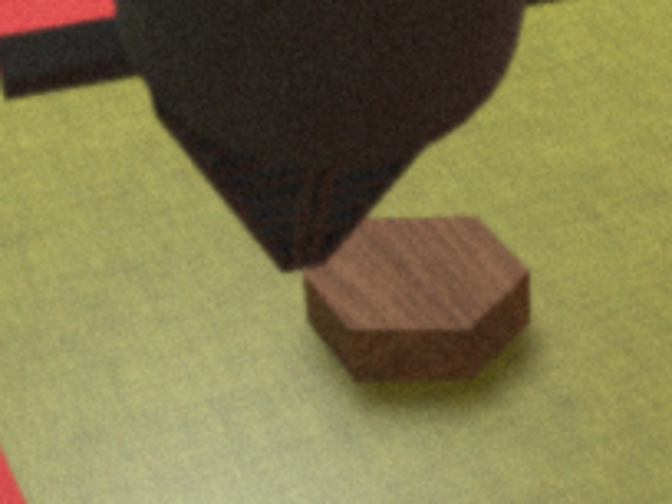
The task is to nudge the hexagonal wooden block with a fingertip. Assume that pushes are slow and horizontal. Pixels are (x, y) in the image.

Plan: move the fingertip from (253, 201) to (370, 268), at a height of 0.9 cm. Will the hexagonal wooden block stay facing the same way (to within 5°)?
Yes
